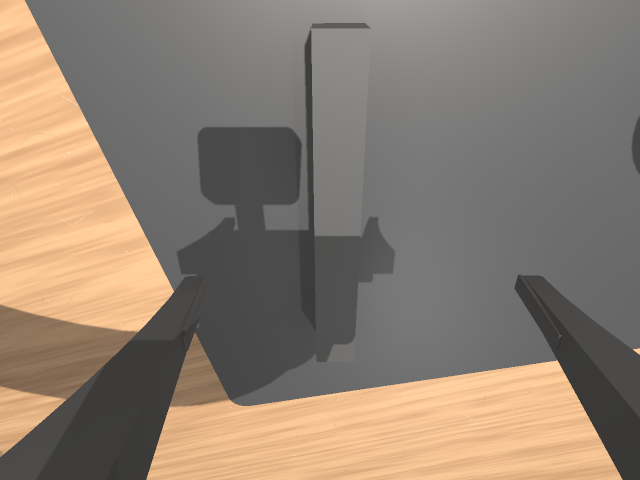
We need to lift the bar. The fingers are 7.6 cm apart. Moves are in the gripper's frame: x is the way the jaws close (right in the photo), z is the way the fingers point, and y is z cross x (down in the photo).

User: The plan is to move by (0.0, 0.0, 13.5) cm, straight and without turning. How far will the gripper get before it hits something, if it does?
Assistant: All the way

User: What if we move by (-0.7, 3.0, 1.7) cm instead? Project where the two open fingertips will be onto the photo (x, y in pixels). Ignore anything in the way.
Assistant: (214, 325) and (451, 324)
